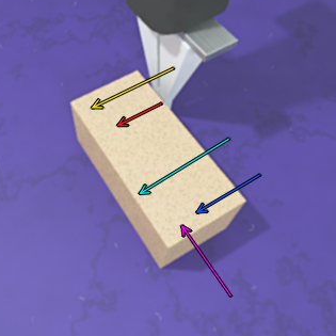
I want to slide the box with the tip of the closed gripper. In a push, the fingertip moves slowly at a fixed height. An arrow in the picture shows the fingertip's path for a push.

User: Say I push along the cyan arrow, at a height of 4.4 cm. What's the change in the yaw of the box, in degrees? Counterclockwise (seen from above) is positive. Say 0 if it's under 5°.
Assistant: -38
